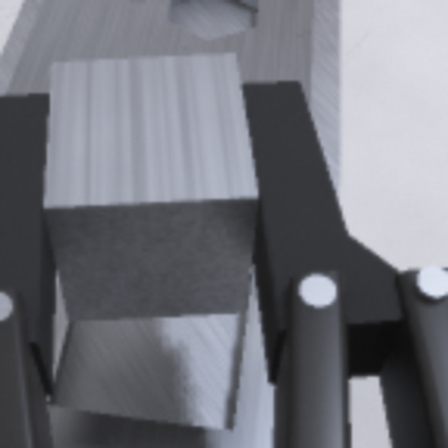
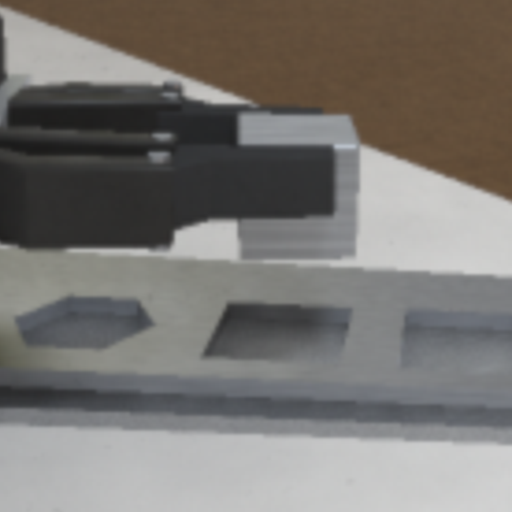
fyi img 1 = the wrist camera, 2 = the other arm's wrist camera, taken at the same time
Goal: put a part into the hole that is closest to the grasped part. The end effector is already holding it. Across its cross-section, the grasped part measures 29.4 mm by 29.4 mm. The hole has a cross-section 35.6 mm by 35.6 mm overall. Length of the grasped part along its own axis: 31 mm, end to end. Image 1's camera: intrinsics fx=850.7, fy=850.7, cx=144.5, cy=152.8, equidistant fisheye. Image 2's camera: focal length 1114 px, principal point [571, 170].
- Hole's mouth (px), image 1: [154, 337]
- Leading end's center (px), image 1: [153, 245]
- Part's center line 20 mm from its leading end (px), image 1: [149, 171]
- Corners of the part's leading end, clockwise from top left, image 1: [71, 184], [229, 176], [245, 312], [68, 321]
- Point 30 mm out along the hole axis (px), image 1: [149, 252]
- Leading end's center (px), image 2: [295, 239]
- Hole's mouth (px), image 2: [281, 331]
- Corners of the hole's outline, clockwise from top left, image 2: [228, 301], [353, 307], [339, 364], [200, 357]
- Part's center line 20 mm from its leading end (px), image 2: [297, 168]
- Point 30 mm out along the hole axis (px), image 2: [283, 229]
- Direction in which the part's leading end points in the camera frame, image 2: [-0.09, 0.95, 0.29]
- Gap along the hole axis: 27 mm
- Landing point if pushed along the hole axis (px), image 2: [292, 331]
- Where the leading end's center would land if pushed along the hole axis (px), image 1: [157, 324]
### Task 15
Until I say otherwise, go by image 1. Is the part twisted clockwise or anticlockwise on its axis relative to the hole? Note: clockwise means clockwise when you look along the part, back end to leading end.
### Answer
Anticlockwise
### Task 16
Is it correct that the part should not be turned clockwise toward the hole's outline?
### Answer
No
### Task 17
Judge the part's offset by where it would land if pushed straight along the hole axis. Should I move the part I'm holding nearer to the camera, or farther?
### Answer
I should move it nearer.
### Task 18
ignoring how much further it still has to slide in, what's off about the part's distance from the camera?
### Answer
it's too far
